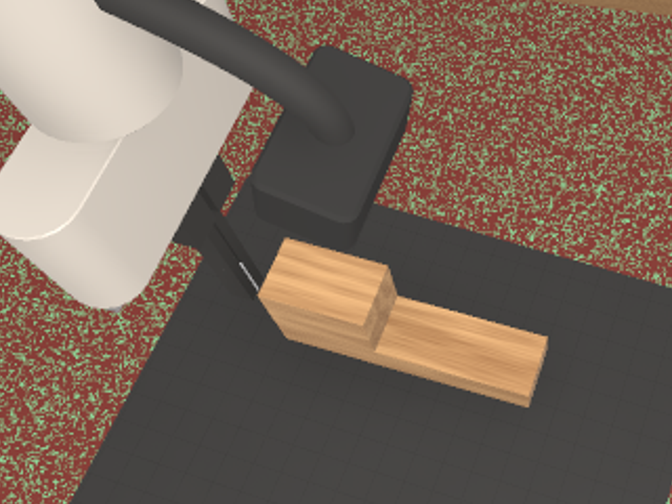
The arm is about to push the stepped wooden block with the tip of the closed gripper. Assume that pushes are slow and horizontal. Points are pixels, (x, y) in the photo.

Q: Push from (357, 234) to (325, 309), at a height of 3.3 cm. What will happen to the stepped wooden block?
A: It slides, and turns counterclockwise by about 25° (seen from above).
